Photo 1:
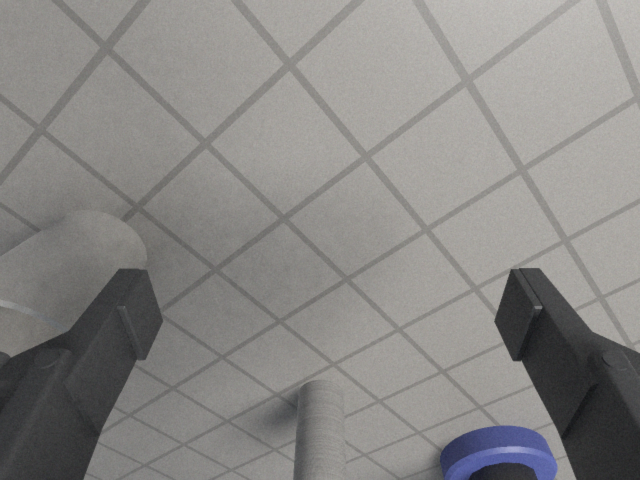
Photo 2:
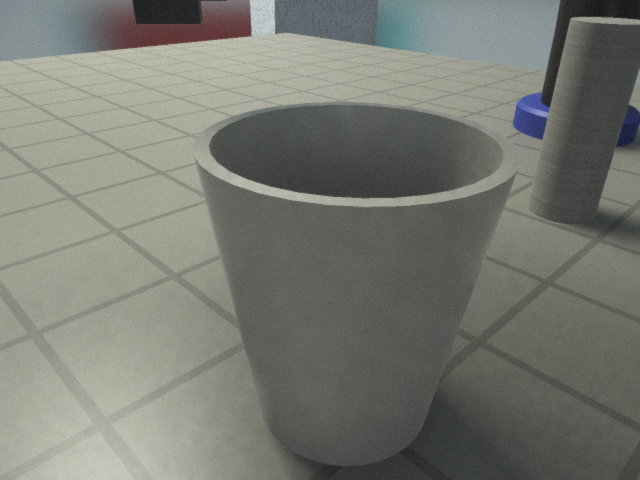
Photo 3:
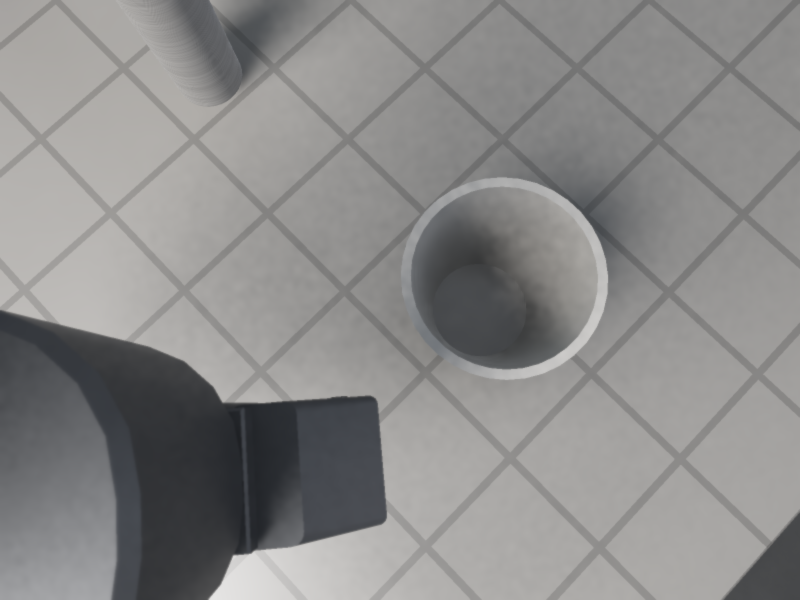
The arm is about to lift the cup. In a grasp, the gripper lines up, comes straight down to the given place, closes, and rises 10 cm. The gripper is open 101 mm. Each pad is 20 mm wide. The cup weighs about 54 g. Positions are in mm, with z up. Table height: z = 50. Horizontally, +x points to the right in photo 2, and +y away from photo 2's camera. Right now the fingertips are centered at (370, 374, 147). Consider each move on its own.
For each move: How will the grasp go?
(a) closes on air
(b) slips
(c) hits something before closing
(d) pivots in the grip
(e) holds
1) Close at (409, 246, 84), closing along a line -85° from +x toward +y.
e
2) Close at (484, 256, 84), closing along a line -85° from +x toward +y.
a
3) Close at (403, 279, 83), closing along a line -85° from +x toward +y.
c
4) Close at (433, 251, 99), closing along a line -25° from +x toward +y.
e
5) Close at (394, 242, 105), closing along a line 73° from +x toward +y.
b
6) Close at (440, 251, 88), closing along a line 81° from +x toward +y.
e
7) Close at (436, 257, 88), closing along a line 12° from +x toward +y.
e
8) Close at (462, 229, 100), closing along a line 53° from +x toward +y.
b
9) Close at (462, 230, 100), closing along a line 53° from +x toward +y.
b
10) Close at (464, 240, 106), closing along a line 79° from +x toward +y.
b
